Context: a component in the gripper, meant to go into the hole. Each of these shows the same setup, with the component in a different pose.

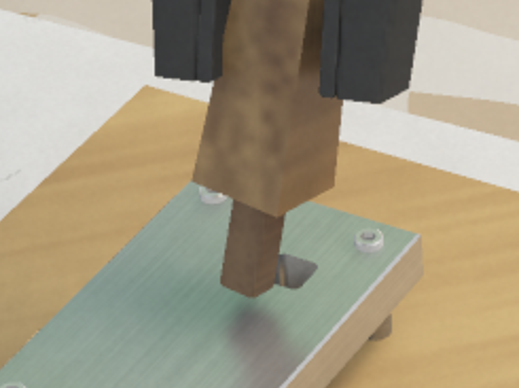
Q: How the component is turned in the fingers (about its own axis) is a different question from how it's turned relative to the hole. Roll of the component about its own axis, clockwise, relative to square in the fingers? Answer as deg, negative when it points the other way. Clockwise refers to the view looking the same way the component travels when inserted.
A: 13
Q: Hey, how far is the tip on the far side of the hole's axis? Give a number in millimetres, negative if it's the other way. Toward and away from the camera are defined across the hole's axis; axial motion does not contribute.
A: -6.9
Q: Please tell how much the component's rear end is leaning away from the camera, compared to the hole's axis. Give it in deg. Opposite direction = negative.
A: 11
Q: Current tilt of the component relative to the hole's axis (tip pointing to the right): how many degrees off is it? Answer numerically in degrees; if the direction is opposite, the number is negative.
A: -13
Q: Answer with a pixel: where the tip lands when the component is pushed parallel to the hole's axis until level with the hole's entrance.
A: [248, 304]
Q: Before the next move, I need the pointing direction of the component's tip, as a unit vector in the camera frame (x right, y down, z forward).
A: [-0.11, 0.94, 0.34]
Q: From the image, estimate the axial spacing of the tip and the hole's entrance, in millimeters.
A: 3.4 mm

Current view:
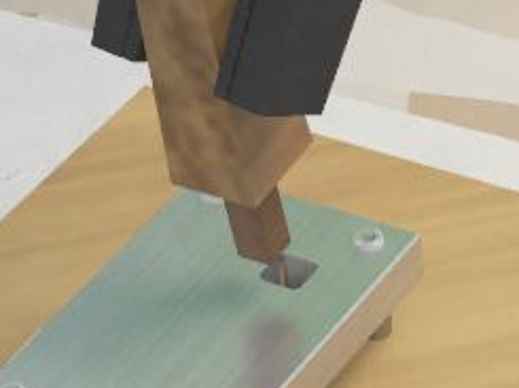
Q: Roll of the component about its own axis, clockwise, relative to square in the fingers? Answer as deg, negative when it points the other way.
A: -6
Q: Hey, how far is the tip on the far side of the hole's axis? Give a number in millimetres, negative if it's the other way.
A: -3.7
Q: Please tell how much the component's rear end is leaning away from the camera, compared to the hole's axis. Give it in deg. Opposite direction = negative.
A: -4
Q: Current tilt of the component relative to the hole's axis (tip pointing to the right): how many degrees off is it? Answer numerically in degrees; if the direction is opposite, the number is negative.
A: 7
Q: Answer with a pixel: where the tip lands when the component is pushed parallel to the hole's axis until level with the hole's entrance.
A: [268, 288]
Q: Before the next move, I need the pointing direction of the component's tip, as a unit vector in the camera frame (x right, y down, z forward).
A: [0.26, 0.81, 0.52]
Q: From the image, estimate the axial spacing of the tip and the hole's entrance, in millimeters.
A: 7.1 mm

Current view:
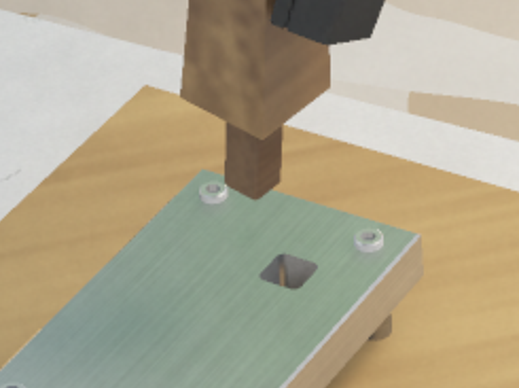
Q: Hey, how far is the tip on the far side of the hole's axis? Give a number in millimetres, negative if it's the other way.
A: -6.1
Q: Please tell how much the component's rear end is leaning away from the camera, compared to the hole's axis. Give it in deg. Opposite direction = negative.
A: -4
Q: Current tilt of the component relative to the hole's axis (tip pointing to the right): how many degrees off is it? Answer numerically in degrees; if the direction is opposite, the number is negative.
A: -6
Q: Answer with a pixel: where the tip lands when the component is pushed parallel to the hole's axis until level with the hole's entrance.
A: [263, 300]
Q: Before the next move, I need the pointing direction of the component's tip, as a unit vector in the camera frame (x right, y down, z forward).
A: [0.04, 0.83, 0.56]
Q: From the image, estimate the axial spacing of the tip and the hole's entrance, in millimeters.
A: 20.4 mm

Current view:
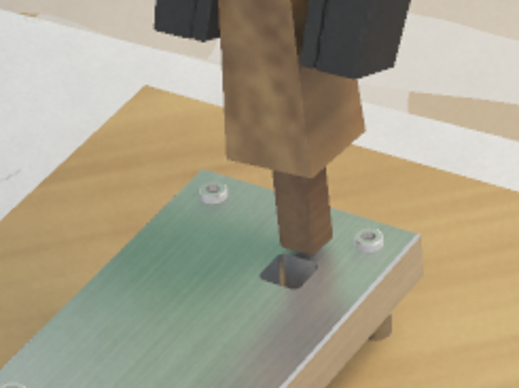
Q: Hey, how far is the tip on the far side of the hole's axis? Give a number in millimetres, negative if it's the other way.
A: 4.7
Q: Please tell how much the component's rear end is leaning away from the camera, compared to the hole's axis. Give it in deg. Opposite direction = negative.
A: 7
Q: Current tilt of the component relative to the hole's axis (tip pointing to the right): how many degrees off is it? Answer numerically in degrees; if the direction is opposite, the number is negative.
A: 1
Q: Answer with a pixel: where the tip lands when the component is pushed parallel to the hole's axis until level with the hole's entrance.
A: [307, 250]
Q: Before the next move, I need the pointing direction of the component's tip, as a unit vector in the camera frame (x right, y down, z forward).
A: [0.15, 0.91, 0.38]
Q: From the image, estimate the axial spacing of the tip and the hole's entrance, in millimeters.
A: 1.4 mm

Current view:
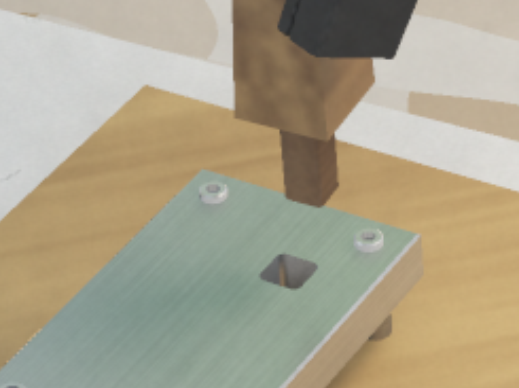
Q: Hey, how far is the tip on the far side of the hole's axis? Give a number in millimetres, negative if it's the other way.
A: -2.1
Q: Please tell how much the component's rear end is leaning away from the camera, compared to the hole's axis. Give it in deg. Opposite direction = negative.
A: -1
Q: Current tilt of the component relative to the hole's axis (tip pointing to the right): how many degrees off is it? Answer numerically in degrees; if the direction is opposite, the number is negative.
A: 0
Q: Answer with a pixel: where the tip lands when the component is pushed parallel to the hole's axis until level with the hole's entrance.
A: [319, 278]
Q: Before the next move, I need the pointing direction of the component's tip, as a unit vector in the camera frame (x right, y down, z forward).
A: [0.13, 0.85, 0.51]
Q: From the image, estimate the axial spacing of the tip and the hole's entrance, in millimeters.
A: 15.1 mm
